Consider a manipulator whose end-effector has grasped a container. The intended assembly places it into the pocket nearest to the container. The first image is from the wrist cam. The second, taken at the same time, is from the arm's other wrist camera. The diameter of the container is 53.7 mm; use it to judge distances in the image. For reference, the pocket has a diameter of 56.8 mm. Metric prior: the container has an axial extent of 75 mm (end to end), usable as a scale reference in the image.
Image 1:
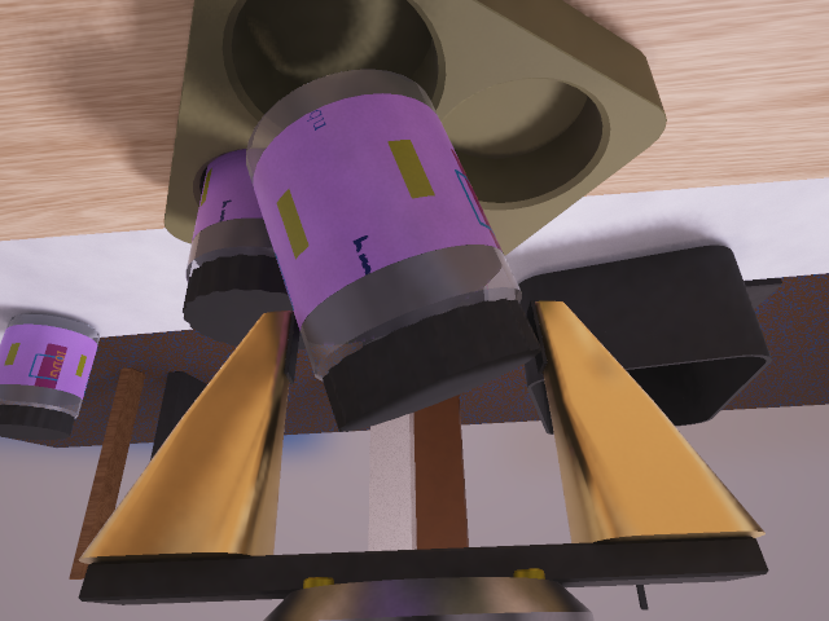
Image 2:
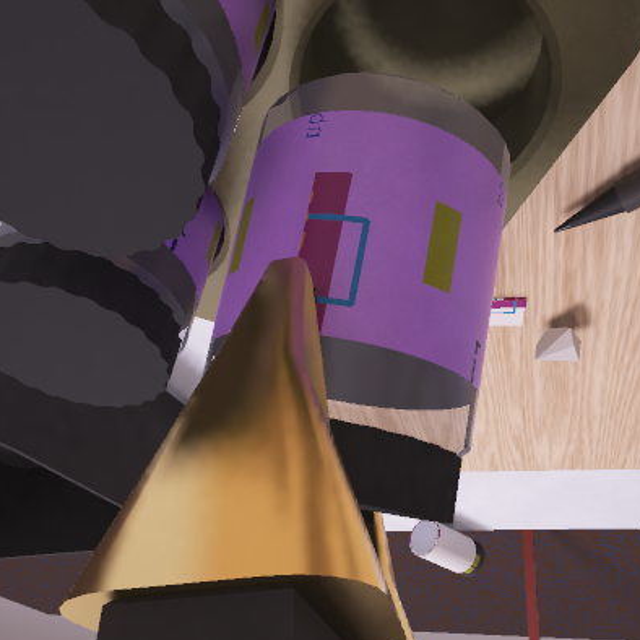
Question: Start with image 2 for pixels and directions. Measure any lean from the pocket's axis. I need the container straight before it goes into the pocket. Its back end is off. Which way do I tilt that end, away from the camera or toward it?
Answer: Toward the camera.
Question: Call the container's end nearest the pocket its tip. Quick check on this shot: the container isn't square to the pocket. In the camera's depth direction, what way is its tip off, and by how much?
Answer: Toward the camera, 21°
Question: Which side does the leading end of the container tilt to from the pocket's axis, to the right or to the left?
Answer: Right
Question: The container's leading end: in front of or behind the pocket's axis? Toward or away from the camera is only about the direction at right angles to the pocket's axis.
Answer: Behind
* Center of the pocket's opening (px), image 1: [337, 79]
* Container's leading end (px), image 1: [342, 142]
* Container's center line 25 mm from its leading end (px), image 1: [372, 217]
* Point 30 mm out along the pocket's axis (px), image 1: [332, 161]
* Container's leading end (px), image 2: [384, 156]
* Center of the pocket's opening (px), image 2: [420, 105]
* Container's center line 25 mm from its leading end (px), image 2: [364, 262]
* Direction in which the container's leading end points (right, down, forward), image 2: [0.18, -0.96, 0.20]
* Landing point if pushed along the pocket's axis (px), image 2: [389, 112]
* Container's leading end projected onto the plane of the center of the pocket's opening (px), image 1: [344, 100]
